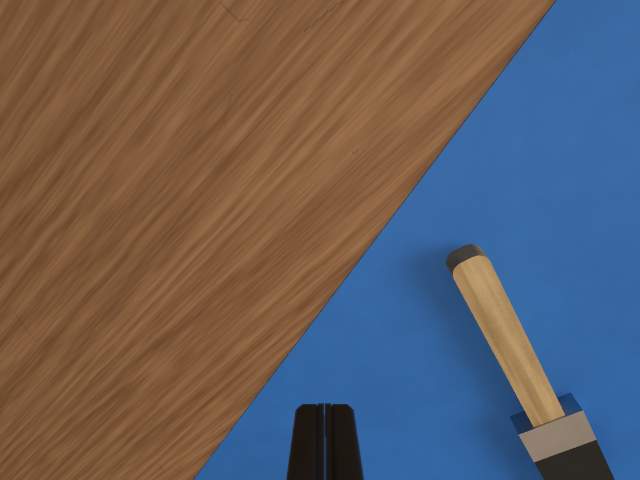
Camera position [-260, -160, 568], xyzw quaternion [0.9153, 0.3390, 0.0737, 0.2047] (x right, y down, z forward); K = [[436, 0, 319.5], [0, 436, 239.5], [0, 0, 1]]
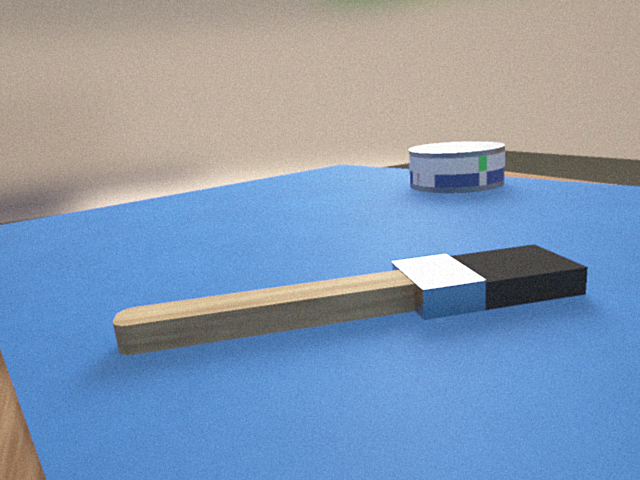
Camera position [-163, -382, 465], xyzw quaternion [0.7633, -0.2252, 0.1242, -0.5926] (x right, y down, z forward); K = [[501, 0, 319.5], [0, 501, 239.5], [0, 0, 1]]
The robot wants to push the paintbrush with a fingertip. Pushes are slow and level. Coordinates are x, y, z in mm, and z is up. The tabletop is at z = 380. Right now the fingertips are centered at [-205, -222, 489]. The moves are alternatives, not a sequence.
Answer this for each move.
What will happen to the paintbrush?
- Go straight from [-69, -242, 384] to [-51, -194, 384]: It slides, and turns clockwise by about 25° (seen from above).
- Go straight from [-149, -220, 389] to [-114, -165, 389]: It slides, and turns clockwise by about 20° (seen from above).
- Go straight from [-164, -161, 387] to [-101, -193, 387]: It slides along with almost no turn.
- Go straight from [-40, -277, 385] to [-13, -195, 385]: It slides, and turns counterclockwise by about 30° (seen from above).
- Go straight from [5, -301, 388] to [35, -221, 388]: It slides, and turns counterclockwise by about 25° (seen from above).
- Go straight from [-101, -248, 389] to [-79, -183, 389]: It slides, and turns clockwise by about 25° (seen from above).
